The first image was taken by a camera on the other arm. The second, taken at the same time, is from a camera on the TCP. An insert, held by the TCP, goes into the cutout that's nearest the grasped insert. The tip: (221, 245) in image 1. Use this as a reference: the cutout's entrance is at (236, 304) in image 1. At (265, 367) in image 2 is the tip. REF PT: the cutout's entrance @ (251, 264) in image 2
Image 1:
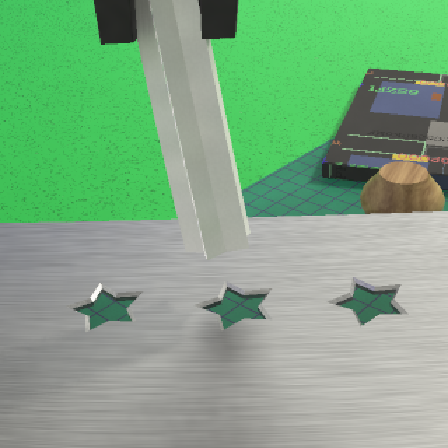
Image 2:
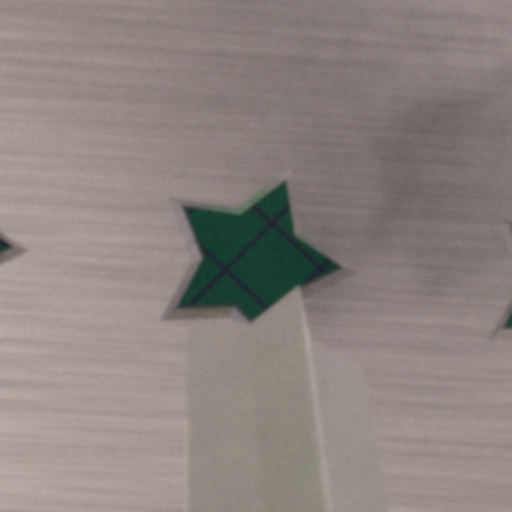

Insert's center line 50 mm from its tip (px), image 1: (180, 59)
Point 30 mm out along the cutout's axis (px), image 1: (230, 208)
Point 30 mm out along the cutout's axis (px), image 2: (215, 371)
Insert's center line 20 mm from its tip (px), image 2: (276, 496)
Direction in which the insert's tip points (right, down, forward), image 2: [-0.16, -0.30, 0.94]
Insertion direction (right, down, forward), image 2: [-0.02, -0.11, 0.99]
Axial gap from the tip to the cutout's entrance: 1.58 cm
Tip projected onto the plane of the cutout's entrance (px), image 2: (280, 311)
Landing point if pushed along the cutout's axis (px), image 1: (225, 293)
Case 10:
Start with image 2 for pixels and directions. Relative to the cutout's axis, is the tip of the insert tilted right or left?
Left
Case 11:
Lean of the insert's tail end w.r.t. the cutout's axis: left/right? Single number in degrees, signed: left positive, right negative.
-11
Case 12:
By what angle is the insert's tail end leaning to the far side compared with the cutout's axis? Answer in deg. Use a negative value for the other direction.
+9
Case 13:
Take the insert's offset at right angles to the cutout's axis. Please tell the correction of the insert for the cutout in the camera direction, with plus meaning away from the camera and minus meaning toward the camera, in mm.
-4.2 mm
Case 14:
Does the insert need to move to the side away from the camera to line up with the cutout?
No
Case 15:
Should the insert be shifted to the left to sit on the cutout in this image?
Yes
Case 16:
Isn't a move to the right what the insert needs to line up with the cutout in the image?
No
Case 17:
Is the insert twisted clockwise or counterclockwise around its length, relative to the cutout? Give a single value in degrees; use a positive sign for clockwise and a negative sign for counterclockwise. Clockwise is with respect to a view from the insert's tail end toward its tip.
-2
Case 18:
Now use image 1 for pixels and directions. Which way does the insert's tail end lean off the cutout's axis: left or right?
Left
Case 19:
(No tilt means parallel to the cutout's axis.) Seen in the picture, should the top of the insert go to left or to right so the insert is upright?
right
